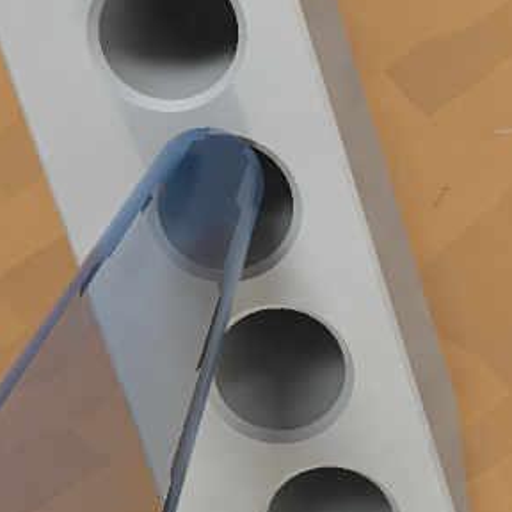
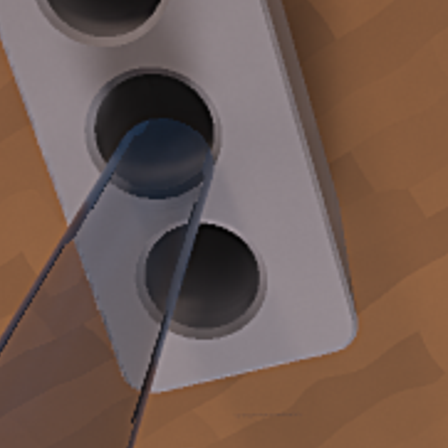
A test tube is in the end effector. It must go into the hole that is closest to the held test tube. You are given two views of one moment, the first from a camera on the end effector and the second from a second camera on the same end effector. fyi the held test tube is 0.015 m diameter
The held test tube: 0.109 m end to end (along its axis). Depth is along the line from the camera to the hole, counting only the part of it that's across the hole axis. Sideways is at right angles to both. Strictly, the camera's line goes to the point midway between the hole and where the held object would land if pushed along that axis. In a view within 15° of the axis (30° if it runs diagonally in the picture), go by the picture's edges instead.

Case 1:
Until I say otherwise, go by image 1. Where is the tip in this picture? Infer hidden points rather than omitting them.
(208, 180)
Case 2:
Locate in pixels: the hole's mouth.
(224, 209)
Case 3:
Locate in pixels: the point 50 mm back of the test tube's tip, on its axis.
(124, 358)
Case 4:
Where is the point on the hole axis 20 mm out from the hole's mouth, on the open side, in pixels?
(197, 276)
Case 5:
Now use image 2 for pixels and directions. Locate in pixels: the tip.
(165, 162)
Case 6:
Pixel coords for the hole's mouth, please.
(153, 134)
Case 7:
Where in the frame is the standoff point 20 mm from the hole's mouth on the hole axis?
(129, 178)
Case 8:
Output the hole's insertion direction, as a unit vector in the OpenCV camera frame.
[0.05, -0.24, 0.97]
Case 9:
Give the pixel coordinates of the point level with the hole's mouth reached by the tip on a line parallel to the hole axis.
(166, 161)
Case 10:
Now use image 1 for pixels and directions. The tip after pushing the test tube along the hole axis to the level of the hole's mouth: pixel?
(208, 179)
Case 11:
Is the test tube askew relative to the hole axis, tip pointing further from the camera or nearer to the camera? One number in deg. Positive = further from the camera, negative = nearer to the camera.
4.0
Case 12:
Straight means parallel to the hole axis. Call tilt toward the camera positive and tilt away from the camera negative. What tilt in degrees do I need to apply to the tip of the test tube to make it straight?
+4.0°
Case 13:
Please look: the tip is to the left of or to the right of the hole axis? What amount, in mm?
left, 3 mm
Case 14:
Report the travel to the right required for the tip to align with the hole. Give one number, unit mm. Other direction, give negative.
3
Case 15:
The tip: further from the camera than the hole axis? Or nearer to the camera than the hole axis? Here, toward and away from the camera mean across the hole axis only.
nearer
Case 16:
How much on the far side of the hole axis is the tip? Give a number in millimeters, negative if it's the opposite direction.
-3
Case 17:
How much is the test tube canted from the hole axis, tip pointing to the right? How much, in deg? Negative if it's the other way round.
-0.1
